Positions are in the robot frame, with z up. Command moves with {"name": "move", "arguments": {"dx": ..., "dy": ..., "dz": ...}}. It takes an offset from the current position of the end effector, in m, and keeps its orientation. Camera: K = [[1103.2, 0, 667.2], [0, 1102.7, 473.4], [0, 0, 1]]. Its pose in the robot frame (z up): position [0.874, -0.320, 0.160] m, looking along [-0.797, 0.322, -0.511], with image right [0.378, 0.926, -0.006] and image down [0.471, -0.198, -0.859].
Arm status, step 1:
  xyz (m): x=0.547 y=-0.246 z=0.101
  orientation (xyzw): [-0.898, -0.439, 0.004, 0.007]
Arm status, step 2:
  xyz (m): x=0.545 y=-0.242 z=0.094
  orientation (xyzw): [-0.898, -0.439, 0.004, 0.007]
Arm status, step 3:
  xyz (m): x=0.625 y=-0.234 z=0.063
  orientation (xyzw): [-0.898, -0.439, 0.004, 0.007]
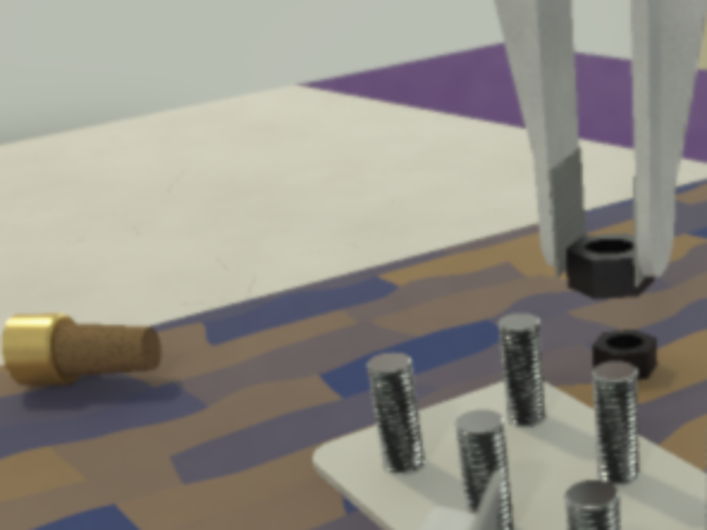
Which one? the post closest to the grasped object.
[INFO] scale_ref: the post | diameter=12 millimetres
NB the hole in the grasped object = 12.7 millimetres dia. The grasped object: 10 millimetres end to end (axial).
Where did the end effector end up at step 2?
x=0.545 y=-0.242 z=0.094
